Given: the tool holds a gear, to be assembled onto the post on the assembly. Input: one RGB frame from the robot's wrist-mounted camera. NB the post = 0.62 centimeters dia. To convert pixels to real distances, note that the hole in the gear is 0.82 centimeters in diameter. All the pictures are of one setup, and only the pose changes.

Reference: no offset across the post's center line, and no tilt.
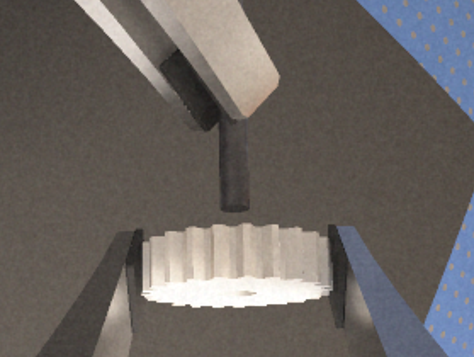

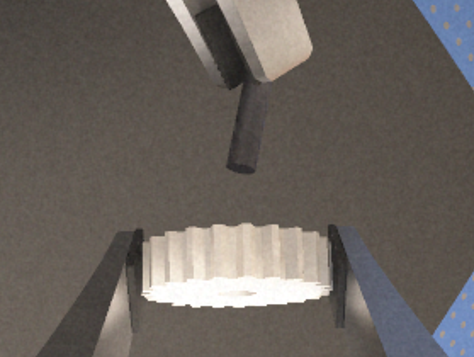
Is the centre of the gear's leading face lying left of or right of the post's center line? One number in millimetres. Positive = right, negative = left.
2.1

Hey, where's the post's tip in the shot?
(240, 168)

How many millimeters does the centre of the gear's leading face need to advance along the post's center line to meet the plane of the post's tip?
15.8 mm

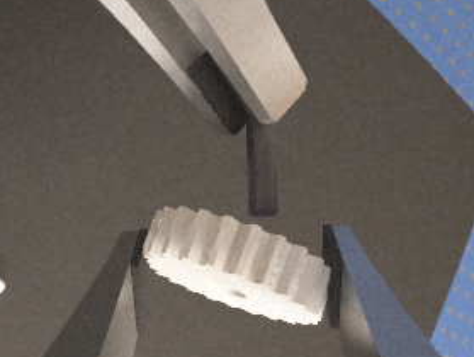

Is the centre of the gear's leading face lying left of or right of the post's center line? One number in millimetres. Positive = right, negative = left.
-4.2

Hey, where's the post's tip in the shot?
(263, 213)

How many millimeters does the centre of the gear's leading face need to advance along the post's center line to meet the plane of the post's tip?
7.3 mm

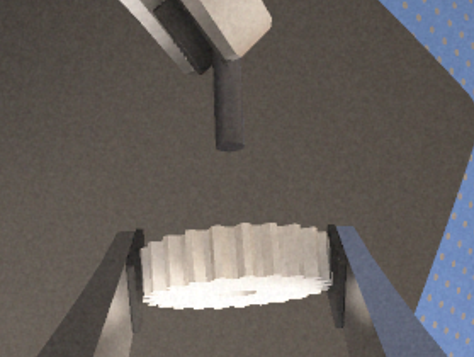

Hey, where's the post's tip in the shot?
(230, 146)

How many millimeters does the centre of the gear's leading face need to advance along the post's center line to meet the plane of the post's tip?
21.6 mm

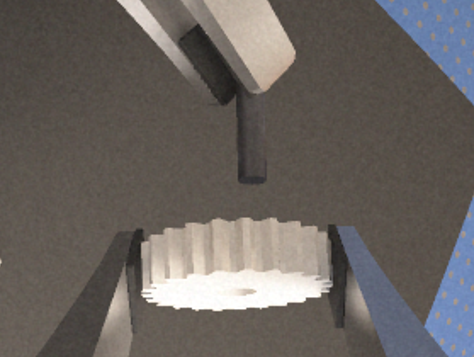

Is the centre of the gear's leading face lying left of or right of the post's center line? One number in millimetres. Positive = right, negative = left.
-4.1

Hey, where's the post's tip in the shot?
(252, 180)

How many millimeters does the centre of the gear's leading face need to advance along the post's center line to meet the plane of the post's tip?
14.7 mm

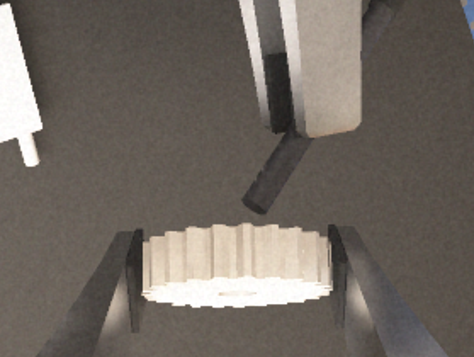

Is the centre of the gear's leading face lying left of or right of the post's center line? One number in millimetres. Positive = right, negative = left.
1.5

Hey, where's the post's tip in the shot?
(253, 206)

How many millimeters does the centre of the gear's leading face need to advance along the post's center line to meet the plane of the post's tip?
11.0 mm

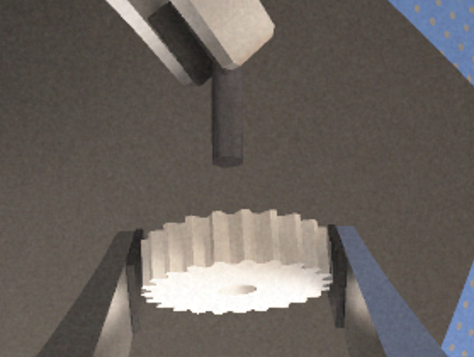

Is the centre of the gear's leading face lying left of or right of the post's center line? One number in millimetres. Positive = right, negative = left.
1.1

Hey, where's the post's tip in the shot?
(227, 161)

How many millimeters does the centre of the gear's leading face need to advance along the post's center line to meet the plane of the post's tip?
14.1 mm

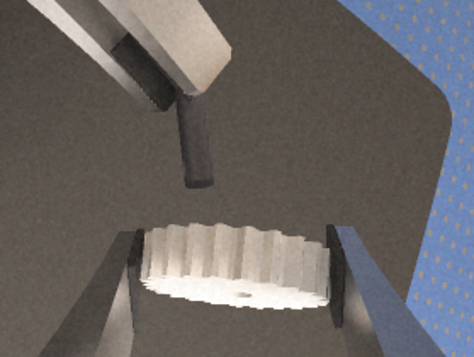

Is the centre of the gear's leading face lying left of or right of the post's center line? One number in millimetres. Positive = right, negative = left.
6.4

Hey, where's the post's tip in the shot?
(199, 184)

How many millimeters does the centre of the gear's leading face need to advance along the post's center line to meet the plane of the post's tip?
14.3 mm
